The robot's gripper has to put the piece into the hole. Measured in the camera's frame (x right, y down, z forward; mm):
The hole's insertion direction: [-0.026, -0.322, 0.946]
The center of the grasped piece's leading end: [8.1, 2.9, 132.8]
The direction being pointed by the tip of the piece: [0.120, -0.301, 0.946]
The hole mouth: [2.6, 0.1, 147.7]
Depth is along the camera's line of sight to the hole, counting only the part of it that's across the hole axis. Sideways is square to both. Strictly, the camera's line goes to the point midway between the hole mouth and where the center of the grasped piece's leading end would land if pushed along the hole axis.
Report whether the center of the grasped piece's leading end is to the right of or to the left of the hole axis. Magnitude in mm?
right, 5.4 mm

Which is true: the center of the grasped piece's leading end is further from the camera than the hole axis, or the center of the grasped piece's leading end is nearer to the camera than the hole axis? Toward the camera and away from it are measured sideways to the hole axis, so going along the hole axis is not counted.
nearer

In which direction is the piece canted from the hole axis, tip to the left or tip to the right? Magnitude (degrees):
right, 8.0°

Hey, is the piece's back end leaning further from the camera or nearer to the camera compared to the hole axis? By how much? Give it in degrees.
nearer, 2.7°
